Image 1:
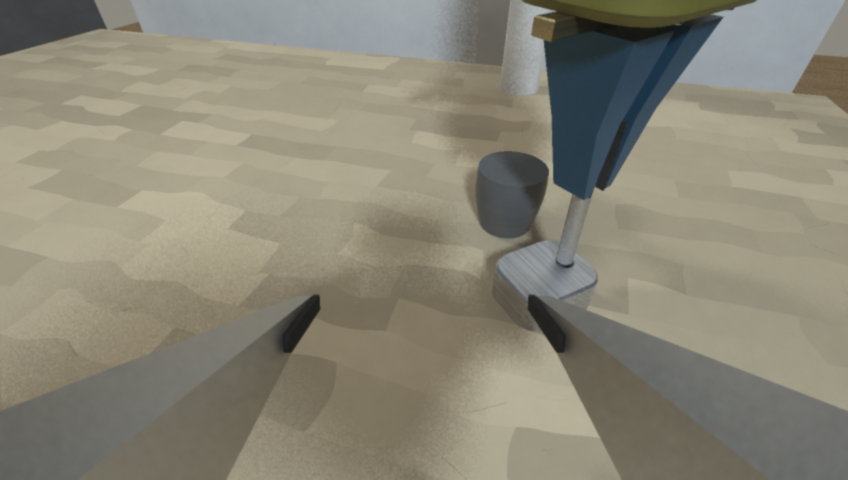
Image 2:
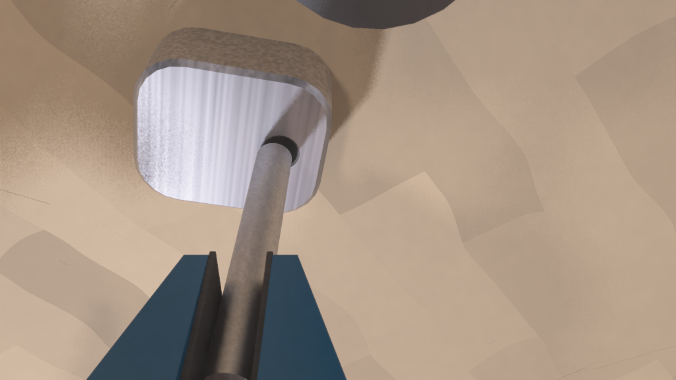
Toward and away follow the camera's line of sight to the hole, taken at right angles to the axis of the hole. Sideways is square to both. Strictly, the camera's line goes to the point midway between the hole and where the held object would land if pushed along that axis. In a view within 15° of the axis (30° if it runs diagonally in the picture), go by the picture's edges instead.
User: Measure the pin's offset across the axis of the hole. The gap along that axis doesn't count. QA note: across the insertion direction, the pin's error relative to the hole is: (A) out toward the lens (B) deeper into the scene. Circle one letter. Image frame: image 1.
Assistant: A
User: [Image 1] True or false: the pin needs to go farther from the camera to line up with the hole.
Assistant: True
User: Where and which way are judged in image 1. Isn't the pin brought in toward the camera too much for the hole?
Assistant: Yes
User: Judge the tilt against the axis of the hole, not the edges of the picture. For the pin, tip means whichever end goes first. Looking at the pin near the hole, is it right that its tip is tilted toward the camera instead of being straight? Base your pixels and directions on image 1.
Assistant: No
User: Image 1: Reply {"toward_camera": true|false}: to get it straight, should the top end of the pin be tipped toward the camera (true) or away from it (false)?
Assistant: {"toward_camera": false}
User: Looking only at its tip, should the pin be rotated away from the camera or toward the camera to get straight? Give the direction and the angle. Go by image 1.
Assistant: Toward the camera, 2°
